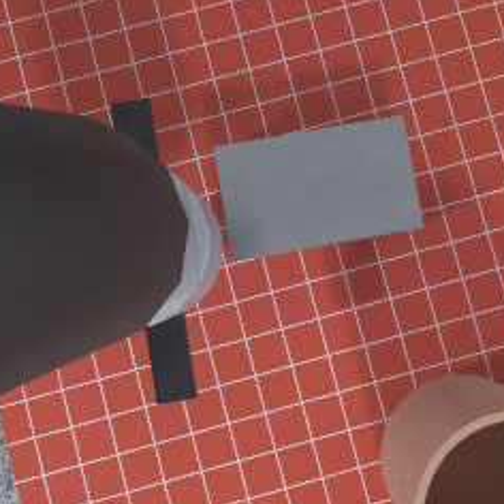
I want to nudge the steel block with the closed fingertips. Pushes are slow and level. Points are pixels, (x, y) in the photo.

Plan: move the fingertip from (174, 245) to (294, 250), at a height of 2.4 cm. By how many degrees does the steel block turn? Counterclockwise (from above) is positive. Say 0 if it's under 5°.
19
